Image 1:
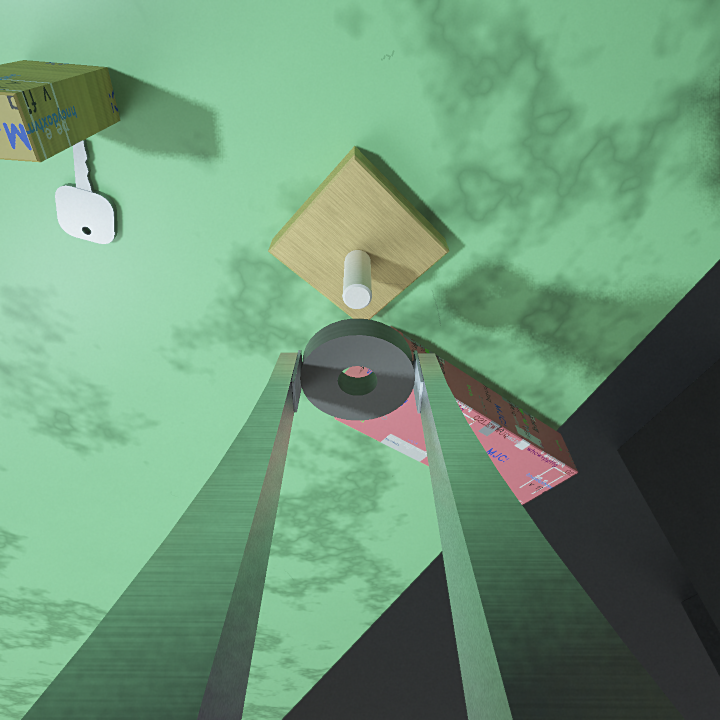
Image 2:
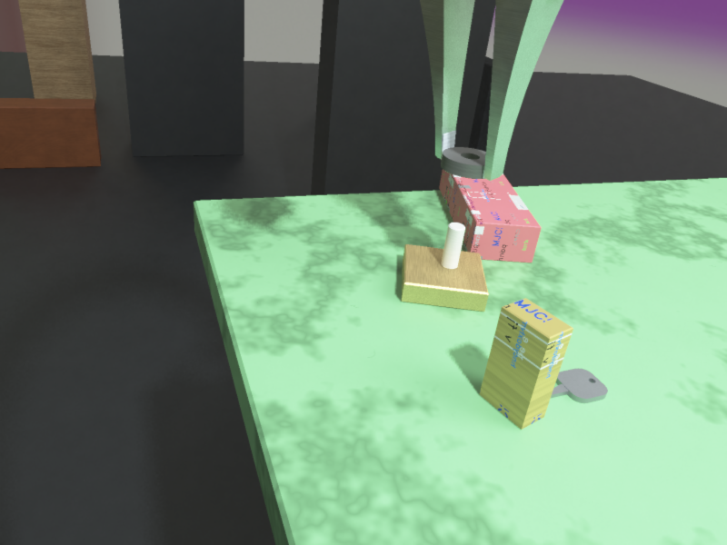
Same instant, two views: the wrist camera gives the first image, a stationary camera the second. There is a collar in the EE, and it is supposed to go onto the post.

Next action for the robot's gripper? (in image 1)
It's lined up and straight, so push it straight on.
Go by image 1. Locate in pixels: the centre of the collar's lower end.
(357, 363)
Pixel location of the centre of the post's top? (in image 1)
(357, 297)
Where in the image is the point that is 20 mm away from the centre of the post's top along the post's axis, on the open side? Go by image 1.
(357, 328)
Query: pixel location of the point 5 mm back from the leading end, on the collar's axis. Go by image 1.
(357, 373)
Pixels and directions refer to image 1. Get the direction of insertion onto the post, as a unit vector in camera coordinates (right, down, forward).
[0.00, -0.63, 0.77]
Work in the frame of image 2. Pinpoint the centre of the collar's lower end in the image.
(467, 169)
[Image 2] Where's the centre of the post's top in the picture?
(457, 225)
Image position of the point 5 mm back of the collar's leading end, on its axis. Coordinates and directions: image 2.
(469, 161)
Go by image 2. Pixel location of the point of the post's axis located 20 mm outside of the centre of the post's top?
(462, 197)
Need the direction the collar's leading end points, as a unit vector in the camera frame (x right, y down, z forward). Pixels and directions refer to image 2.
[-0.10, 0.87, 0.48]
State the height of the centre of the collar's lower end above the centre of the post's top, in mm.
38.9 mm
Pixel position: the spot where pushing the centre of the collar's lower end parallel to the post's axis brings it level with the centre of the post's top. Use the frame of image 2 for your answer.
(456, 225)
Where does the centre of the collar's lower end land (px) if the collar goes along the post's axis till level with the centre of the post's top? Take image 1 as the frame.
(358, 297)
